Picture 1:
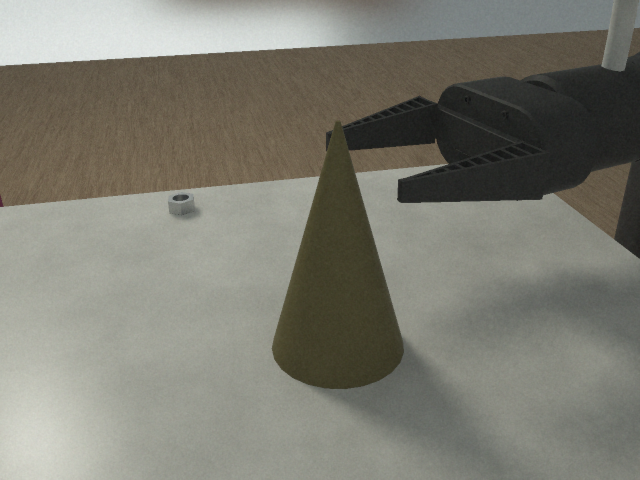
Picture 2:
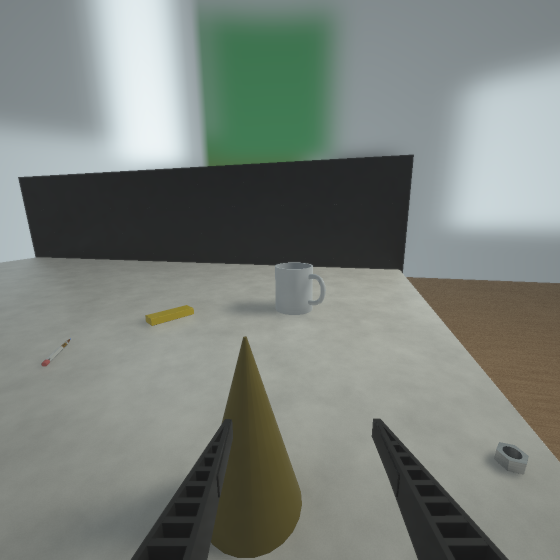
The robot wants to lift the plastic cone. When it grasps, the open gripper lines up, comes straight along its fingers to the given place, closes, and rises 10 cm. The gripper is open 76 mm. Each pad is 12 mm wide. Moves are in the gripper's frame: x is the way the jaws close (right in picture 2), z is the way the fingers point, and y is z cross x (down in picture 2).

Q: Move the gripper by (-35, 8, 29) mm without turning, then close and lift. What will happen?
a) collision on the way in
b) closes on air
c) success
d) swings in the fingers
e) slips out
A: c

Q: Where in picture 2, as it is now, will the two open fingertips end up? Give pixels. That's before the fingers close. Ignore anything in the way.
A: (187, 405) and (303, 405)
